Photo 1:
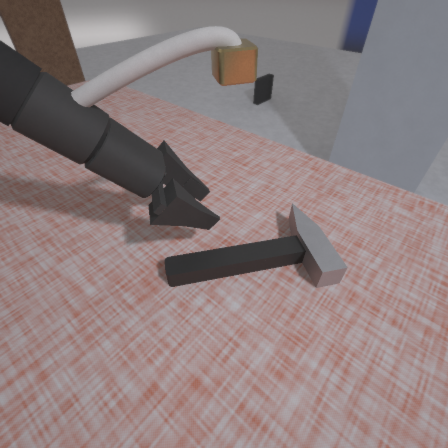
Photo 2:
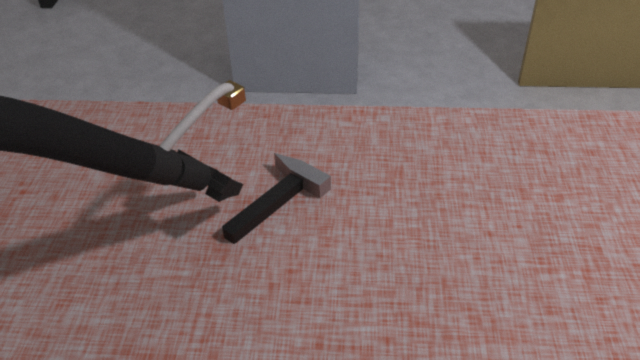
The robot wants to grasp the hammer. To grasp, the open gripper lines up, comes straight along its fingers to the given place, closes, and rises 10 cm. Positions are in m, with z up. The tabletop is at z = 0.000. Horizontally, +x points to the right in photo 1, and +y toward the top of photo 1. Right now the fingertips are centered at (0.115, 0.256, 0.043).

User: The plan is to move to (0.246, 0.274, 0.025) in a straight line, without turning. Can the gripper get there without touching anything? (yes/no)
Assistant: no
